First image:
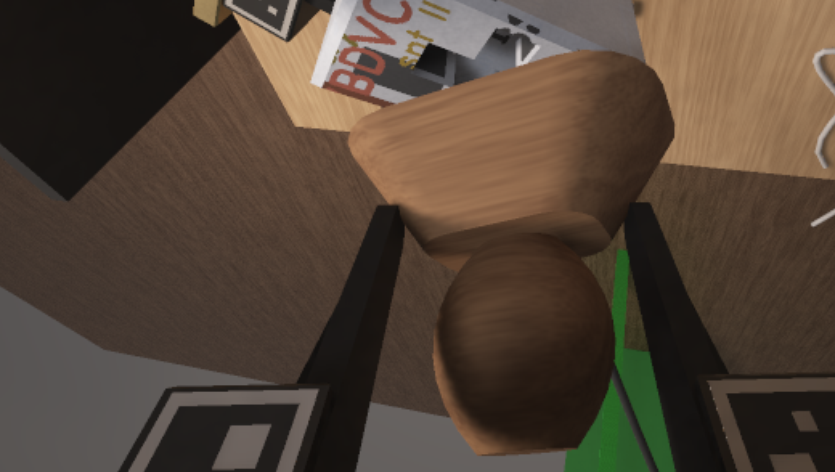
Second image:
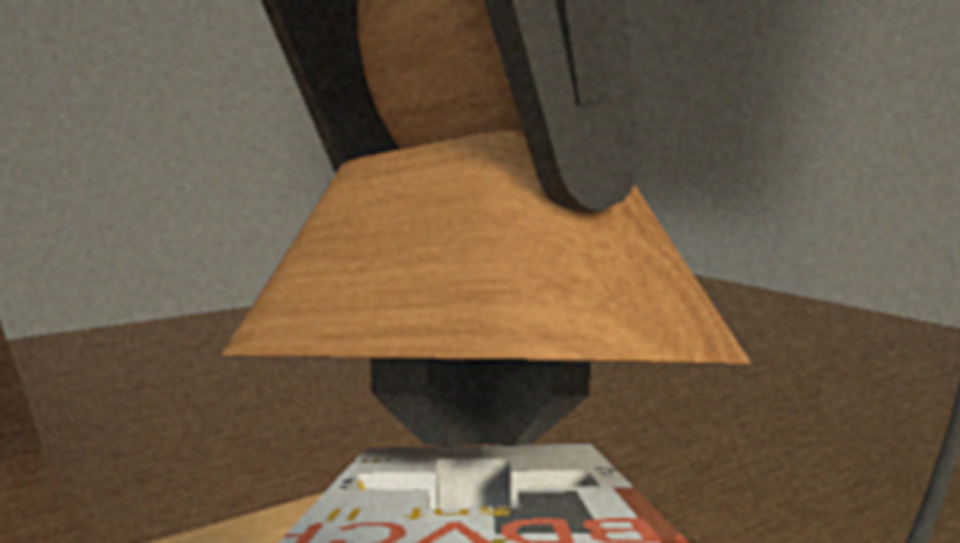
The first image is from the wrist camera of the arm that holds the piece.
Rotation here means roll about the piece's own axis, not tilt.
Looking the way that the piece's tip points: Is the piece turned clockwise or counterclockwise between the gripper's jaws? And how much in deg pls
counterclockwise, 23°
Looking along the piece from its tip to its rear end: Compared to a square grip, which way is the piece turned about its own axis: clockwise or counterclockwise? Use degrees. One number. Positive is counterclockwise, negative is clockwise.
-23
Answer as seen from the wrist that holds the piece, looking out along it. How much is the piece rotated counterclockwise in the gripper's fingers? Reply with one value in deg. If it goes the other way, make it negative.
+23
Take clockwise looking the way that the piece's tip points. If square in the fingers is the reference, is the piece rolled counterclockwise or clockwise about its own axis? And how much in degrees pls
counterclockwise, 23°
